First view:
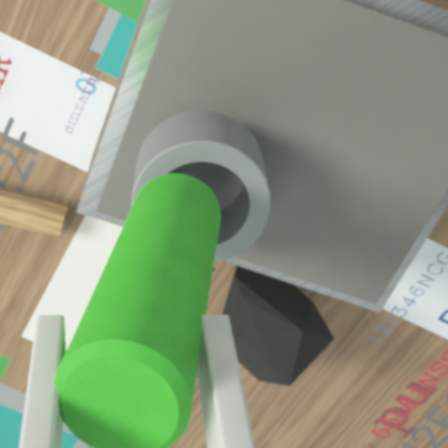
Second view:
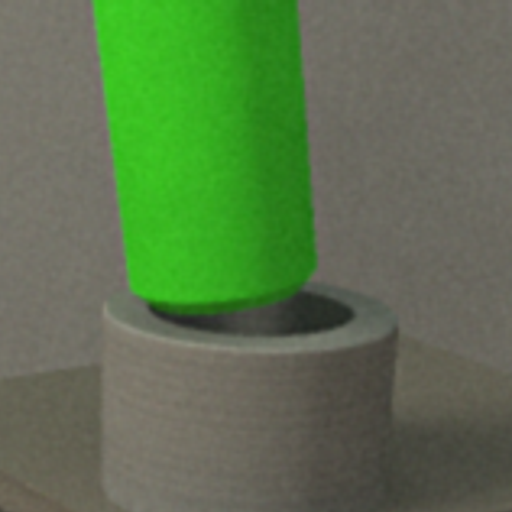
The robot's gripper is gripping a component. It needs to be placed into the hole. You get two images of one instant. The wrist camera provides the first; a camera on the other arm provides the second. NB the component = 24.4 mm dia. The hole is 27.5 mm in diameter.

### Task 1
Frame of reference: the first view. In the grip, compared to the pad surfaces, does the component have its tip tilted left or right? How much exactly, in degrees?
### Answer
11 deg right

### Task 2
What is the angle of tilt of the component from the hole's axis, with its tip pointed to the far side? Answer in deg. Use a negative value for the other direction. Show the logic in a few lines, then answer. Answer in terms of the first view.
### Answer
If it were straight, the component would be seen about 28° from end-on
It's seen about 23° from end-on
Its rear end leans 28 - 23 = 5° to the near side, so its tip points to the far side
Answer: 5

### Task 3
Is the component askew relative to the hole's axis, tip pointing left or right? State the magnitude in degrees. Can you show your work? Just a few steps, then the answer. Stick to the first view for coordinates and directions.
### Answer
Tip at (177, 212)
50 mm back along its center line: (151, 298)
If it were straight, that would be at (175, 319)
The difference has a component of 23.3 px left
At about 4.58 px/mm, that's 23.3 / 4.58 = 5.1 mm
Its rear end leans asin(5.1 / 50) = 6° that way, so its tip points right
Answer: 6 deg right

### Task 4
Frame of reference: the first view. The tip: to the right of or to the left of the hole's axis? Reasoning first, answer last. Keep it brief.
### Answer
Tip at (177, 212), hole at (200, 205)
Gap along the axis ≈ 3.6 mm
Pushed straight in, it lands at (177, 206)
Its miss has a component of 23.4 px left
Scale that way ≈ 3.54 px/mm
Offset = 23.4 / 3.54 = 6.6 mm
Answer: Left
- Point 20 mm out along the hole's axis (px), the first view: (202, 241)
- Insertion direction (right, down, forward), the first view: [0.09, -0.46, 0.88]
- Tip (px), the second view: (225, 290)
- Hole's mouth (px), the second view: (251, 309)
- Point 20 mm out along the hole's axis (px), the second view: (258, 148)
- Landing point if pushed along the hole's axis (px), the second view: (224, 319)
